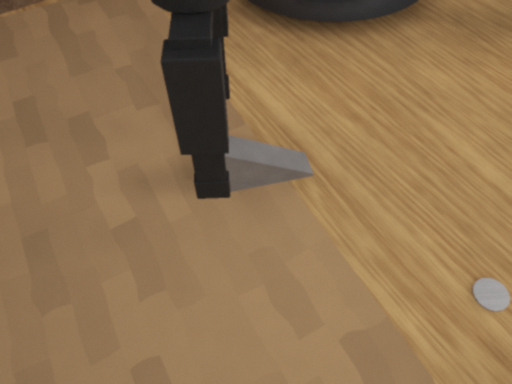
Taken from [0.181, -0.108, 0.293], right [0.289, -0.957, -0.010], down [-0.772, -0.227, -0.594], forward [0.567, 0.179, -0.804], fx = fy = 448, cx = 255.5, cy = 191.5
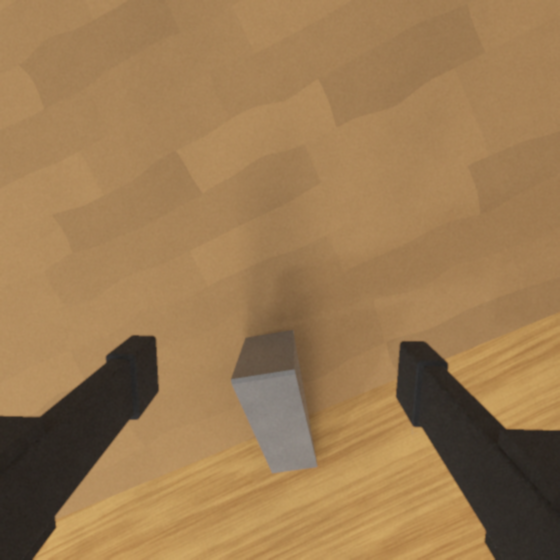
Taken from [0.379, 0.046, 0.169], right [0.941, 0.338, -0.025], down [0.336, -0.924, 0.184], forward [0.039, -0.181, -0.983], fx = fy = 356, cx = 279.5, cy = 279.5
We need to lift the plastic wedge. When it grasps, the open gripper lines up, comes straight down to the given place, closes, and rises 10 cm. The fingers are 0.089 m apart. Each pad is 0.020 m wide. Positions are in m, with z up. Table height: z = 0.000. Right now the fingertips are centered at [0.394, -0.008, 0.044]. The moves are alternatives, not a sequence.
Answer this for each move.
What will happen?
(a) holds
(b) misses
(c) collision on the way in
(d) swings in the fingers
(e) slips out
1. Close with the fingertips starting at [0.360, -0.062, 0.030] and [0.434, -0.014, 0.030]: a
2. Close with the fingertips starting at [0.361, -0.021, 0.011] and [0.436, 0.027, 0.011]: e
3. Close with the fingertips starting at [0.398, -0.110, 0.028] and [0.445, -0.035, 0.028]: b
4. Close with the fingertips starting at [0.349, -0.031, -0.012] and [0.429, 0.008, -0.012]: c
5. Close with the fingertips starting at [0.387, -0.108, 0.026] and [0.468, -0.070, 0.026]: b
